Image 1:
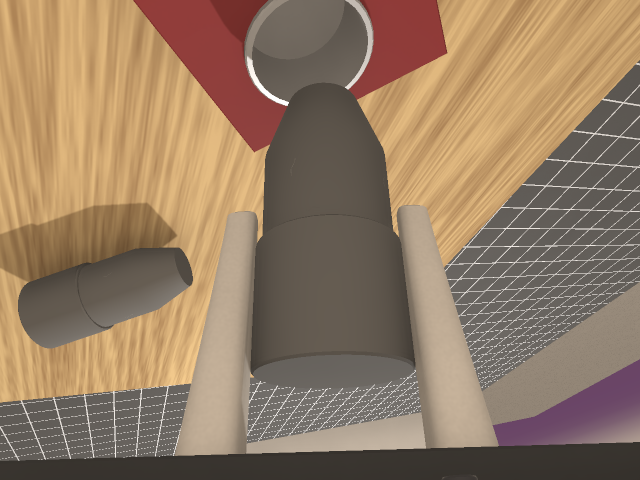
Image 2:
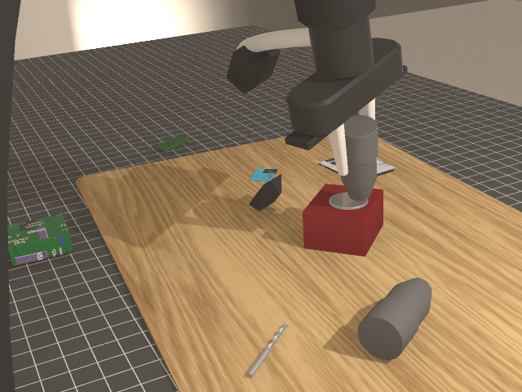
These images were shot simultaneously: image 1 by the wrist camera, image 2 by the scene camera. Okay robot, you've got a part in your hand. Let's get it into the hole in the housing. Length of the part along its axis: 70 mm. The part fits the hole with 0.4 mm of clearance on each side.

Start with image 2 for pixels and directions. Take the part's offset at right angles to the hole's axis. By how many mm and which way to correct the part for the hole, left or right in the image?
9.7 mm left
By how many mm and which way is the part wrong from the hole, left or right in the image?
9.7 mm right
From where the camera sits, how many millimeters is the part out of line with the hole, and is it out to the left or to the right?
9.7 mm, to the right
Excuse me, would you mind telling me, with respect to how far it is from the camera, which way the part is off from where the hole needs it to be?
Too near the camera
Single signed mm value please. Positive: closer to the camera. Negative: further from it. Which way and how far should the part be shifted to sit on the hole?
-6.4
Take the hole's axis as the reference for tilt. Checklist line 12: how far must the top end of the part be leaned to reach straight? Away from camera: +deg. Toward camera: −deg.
15.2°
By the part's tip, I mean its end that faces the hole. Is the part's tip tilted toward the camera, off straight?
No.
